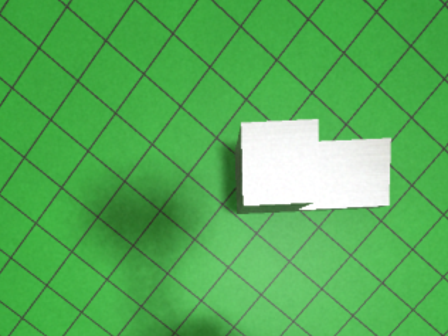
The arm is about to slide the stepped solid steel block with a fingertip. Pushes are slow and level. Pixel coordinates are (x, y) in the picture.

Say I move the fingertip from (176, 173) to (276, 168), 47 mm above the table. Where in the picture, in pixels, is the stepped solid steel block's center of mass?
(292, 174)

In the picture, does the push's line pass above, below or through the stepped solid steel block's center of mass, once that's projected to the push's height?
Through it

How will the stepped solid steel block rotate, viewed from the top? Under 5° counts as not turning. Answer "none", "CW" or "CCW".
none
